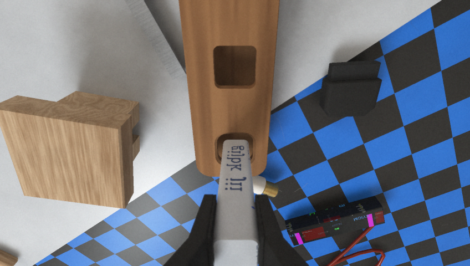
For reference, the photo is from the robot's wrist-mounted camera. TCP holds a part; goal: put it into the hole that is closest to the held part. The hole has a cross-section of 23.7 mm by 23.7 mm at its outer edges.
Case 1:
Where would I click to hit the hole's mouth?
(235, 150)

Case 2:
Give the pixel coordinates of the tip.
(235, 150)

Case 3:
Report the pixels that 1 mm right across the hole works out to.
1.5

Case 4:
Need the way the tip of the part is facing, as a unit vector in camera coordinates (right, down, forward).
[0.00, -0.41, 0.91]

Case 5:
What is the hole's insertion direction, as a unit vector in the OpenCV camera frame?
[0.00, -0.49, 0.87]

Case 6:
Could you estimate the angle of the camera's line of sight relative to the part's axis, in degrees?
29 degrees

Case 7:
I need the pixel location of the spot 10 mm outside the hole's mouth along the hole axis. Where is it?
(235, 159)

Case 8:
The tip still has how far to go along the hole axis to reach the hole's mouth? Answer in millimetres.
1 mm

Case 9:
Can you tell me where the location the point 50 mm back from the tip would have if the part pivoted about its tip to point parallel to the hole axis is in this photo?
(236, 210)

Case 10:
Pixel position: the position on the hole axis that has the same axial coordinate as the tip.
(235, 150)

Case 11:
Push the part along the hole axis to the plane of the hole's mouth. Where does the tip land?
(235, 149)

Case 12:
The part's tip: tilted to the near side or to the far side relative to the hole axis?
far side

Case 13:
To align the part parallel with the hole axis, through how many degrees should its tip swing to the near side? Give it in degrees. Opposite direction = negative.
5

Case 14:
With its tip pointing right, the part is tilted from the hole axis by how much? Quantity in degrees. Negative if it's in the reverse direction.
0

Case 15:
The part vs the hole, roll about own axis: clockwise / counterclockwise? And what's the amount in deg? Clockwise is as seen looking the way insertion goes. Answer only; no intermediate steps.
0 degrees

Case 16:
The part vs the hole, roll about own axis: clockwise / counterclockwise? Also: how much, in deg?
0 degrees

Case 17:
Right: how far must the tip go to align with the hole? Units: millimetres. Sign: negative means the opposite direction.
0

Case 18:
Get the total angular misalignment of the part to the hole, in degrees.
5 degrees
